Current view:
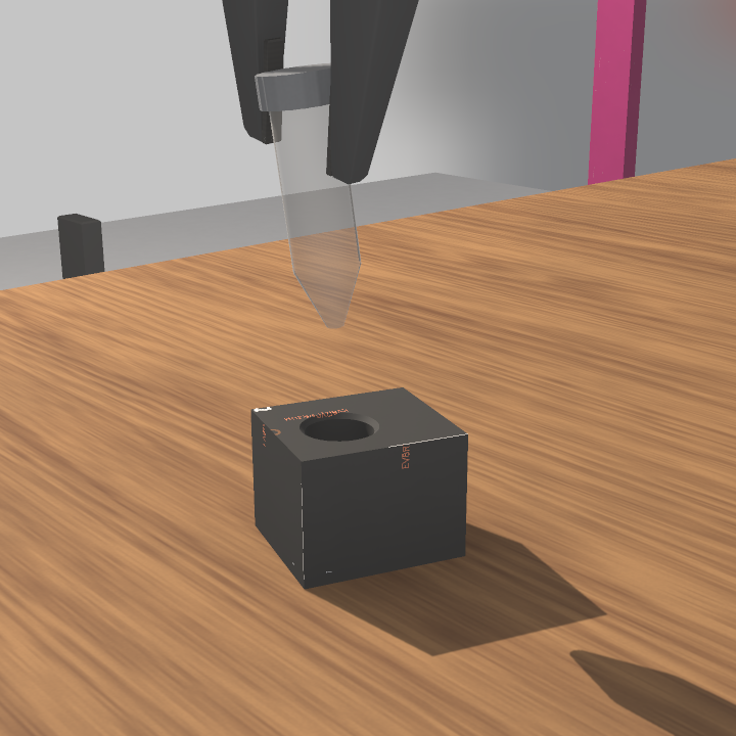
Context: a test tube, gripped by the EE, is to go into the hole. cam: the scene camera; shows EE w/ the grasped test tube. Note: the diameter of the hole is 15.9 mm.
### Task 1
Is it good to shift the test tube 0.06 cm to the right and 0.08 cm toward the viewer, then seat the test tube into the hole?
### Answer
No. Tilt the test tube's rear end 7° to the right, pivoting on its leading end. Then make that move, and guide it straight in.
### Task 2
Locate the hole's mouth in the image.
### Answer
(339, 426)
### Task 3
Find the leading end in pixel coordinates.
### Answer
(335, 326)
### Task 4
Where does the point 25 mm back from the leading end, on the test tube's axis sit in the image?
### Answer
(319, 215)
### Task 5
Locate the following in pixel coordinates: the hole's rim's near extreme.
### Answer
(339, 439)
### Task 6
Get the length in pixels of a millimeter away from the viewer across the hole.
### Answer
1.6
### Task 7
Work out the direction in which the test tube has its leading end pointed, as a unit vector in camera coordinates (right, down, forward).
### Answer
[0.13, 0.94, 0.33]
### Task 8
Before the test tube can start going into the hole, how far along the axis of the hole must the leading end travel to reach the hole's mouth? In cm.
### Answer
2.34 cm
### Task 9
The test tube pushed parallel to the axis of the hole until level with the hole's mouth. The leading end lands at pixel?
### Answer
(336, 425)
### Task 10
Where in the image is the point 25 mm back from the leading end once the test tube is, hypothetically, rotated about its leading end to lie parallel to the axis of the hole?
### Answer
(334, 213)
